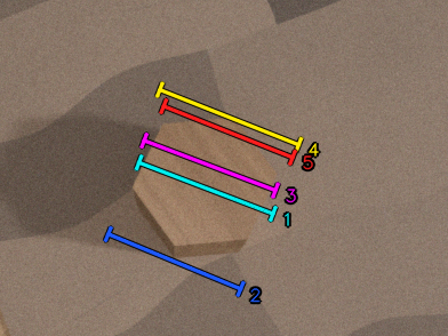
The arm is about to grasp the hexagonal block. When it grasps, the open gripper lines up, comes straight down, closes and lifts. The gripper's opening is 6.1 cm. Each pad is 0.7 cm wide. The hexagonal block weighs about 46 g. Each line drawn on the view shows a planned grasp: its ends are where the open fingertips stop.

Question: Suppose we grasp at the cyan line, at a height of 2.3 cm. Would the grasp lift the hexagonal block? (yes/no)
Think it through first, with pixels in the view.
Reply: Open fingertips: (138, 162) and (273, 213)
Way in: clear.
The fingers overlap it by 1.1 cm from their tips.
Width at the pads: 5.1 cm
Once gripped, the pads press on it head-on.
Weight: about 46 g
Center of mass: (202, 191), 0.0 cm horizontally from the middle of where it's gripped
The pads can hold that.
Answer: yes
